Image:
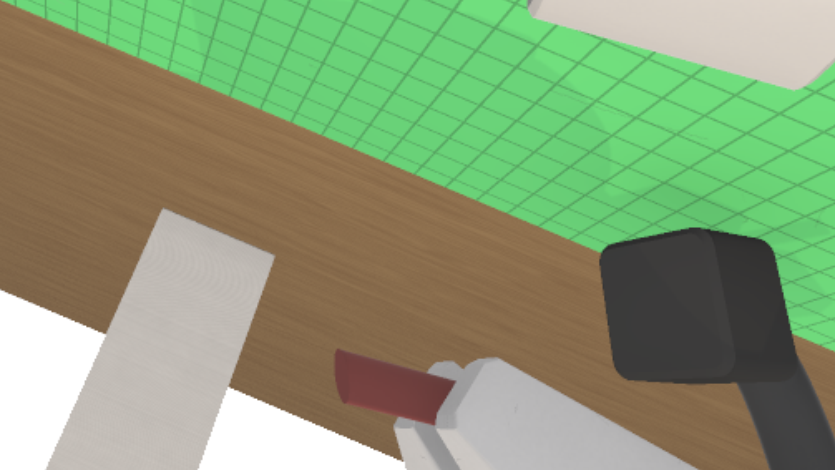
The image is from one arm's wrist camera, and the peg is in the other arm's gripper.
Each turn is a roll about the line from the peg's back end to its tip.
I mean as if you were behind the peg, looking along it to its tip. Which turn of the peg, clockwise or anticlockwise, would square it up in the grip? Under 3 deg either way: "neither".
Anticlockwise
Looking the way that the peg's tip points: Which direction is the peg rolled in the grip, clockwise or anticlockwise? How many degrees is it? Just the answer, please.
Clockwise, 28 deg
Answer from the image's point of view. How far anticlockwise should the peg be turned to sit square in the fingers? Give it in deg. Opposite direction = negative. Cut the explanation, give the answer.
-28
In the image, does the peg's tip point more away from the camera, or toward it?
Toward
